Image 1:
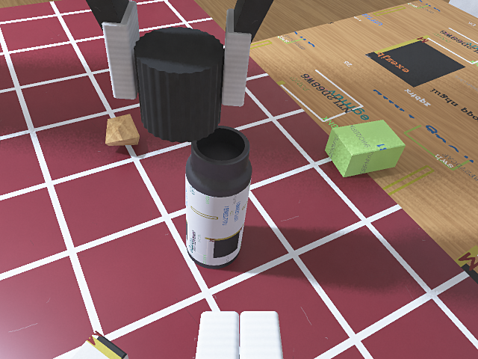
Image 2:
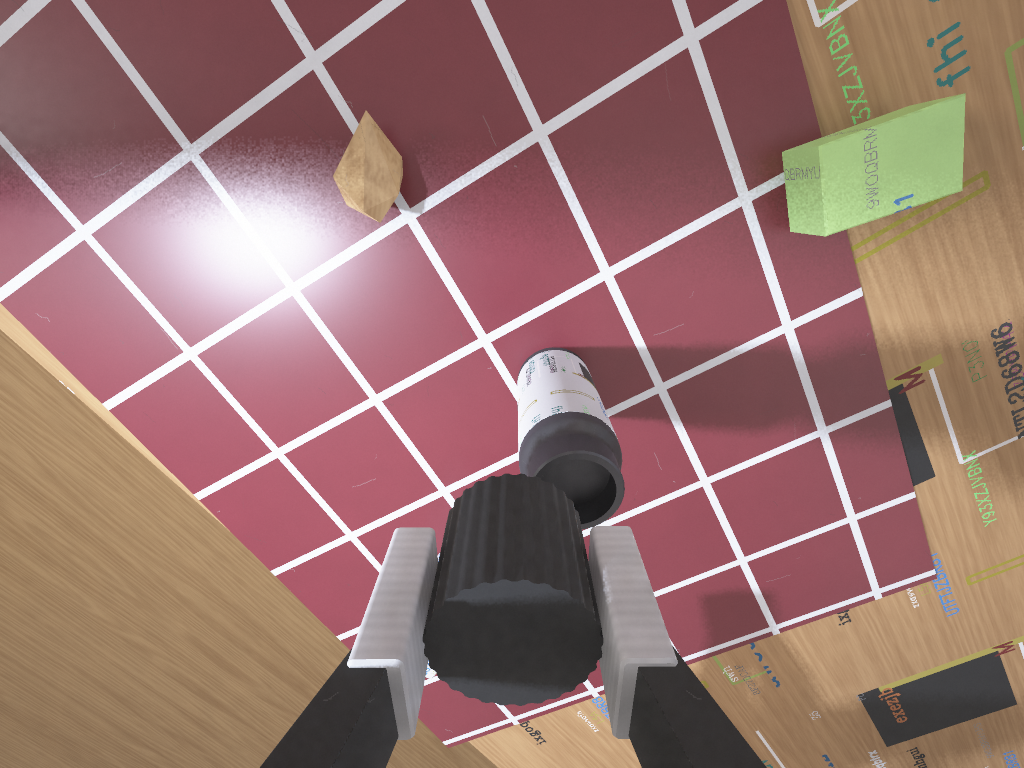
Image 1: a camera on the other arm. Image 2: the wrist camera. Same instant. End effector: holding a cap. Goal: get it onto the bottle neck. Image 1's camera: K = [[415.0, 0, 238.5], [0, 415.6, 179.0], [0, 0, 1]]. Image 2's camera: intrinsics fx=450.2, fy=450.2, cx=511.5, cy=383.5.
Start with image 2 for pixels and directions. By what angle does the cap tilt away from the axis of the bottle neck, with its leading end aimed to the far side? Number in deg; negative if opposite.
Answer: 0
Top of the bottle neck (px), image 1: (220,143)
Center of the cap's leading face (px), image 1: (181,116)
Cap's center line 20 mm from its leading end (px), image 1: (180,74)
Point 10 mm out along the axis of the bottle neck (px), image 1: (222,126)
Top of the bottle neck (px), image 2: (576,493)
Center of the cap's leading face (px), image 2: (513,529)
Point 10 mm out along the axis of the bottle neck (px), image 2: (581,517)
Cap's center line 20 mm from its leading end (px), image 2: (513,597)
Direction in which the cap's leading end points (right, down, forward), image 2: [0.00, -0.39, 0.92]
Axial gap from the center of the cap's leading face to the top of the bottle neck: 14 mm
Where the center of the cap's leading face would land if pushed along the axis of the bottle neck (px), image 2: (513,494)
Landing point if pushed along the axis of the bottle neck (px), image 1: (181,141)
